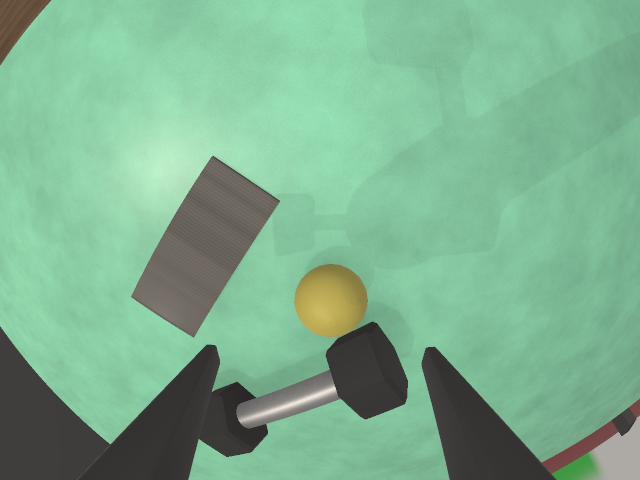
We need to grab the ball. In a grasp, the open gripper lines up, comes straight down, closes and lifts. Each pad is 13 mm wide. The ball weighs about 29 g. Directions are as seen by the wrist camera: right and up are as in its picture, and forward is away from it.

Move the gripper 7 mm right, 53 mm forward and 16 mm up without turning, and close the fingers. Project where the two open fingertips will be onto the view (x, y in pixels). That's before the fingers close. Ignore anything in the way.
[254, 298] and [408, 299]

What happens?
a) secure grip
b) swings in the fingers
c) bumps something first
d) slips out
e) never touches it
a

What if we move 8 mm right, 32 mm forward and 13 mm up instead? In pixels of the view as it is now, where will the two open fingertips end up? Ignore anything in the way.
[249, 311] and [420, 312]

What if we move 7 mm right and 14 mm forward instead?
[240, 344] and [427, 345]
